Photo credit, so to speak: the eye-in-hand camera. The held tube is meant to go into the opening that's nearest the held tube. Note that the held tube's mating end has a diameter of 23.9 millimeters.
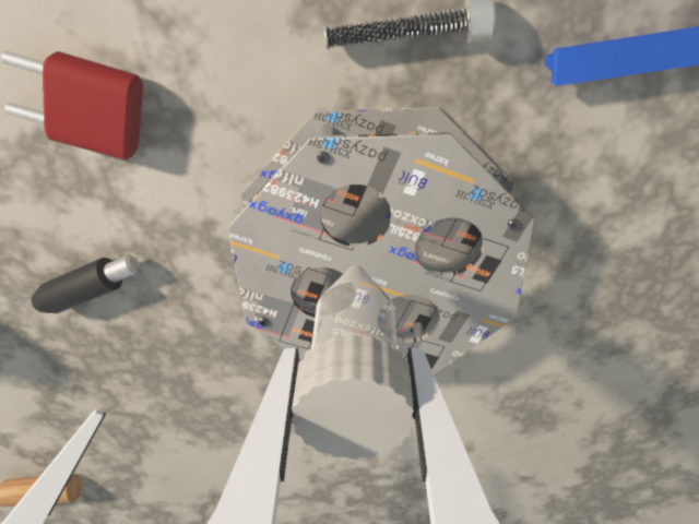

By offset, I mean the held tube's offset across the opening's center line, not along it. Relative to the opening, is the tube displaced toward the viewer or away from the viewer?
Away from the viewer
